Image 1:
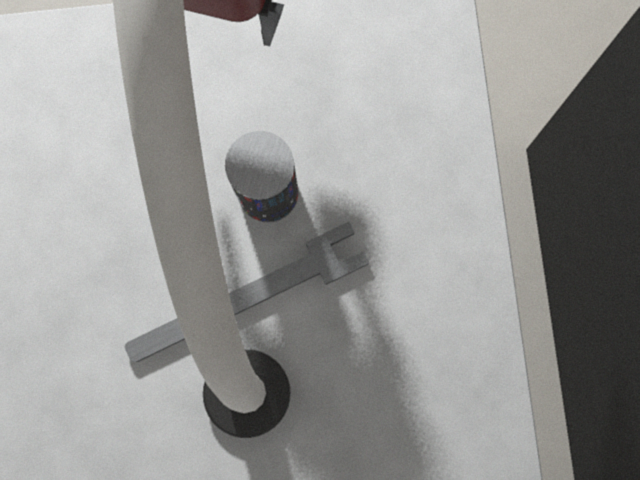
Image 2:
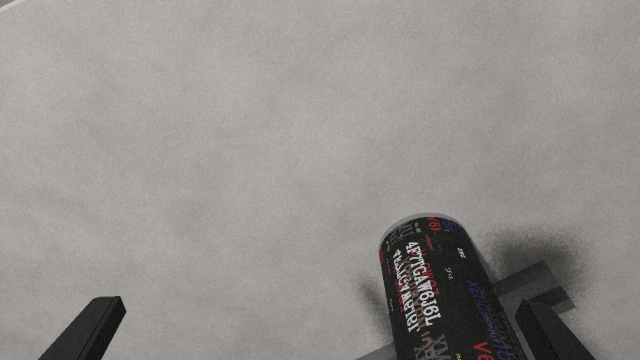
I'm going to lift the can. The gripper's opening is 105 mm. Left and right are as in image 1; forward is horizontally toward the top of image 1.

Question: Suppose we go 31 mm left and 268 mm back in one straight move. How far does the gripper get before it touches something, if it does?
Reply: All the way
